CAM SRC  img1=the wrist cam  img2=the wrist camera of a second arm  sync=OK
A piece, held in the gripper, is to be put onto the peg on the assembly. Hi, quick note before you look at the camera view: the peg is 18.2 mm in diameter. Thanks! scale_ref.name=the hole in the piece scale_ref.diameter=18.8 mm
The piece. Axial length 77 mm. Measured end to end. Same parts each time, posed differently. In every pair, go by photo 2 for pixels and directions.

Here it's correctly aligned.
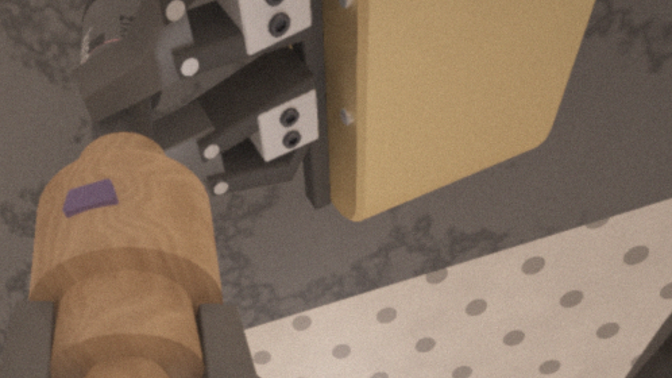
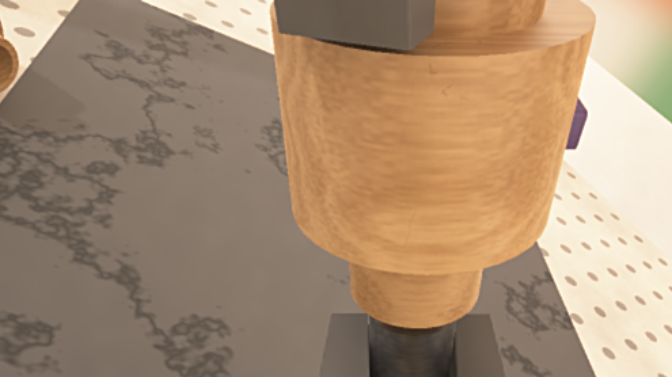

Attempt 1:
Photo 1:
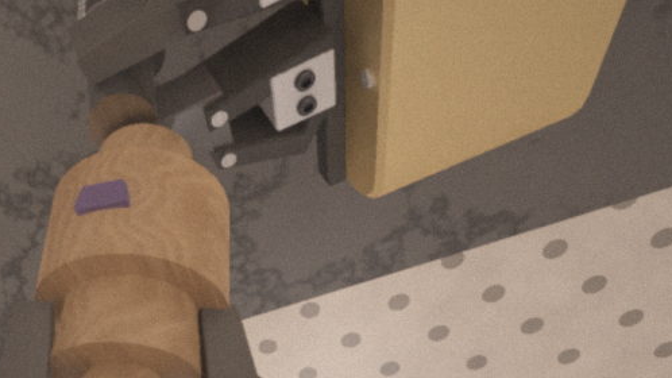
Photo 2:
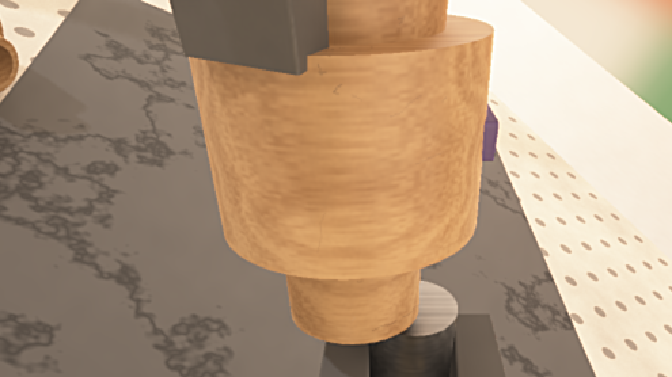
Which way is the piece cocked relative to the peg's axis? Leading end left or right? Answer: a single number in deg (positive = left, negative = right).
-1
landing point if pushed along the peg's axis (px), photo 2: [355, 314]

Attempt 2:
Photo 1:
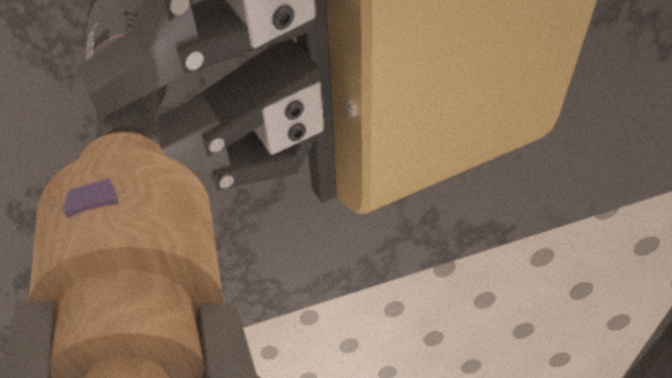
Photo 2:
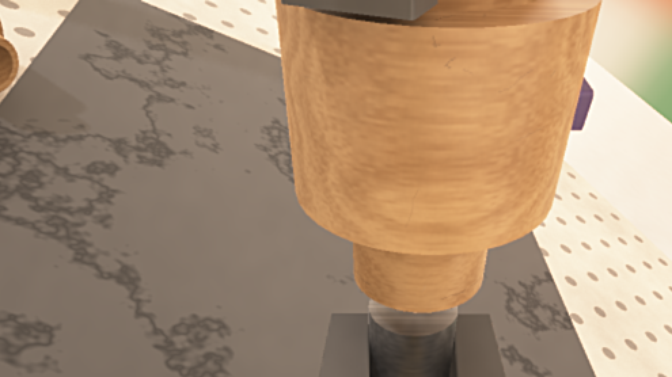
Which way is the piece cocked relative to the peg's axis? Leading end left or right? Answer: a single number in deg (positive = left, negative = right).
0
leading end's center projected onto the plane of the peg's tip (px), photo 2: [416, 301]
